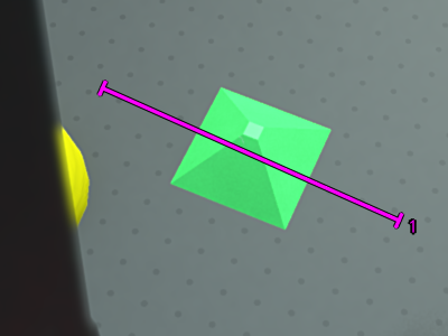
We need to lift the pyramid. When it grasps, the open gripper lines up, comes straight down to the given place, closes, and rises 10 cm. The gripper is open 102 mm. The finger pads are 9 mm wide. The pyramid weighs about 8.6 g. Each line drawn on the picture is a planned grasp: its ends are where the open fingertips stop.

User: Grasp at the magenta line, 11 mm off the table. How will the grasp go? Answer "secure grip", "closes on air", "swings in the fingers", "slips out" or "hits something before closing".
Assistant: slips out
